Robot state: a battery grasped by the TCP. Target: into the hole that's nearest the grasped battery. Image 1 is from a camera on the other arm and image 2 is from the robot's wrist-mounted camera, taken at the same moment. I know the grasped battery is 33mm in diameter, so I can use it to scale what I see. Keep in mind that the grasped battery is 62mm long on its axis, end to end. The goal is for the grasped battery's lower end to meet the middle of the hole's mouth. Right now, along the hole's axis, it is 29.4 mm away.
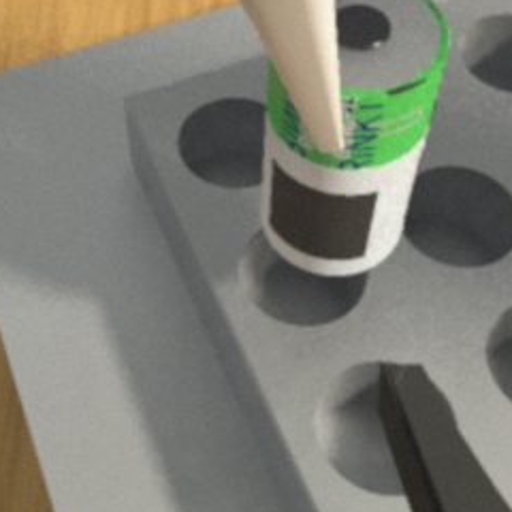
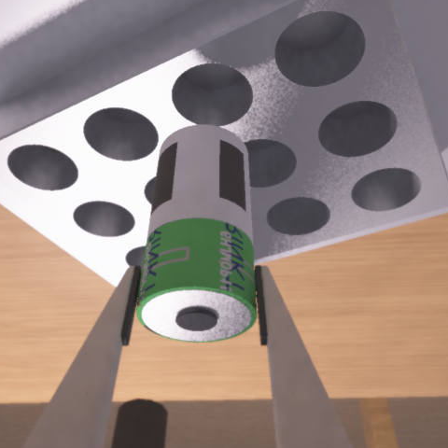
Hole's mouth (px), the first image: (303, 269)
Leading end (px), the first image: (331, 216)
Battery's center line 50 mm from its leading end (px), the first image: (353, 70)
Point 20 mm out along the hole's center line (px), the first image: (309, 227)
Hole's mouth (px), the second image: (212, 97)
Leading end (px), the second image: (203, 156)
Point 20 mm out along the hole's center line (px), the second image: (211, 130)
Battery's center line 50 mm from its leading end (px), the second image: (198, 280)
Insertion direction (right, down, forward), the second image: [0.02, -0.68, 0.73]
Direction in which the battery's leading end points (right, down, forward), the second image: [0.01, -0.67, 0.74]
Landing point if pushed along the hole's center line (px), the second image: (206, 105)
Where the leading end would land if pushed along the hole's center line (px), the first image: (320, 279)
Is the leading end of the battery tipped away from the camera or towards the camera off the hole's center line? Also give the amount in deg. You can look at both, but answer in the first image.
0°
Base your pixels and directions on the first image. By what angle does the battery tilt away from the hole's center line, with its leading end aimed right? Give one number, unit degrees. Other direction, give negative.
1
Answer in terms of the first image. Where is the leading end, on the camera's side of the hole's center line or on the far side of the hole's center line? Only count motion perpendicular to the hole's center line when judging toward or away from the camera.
Camera's side
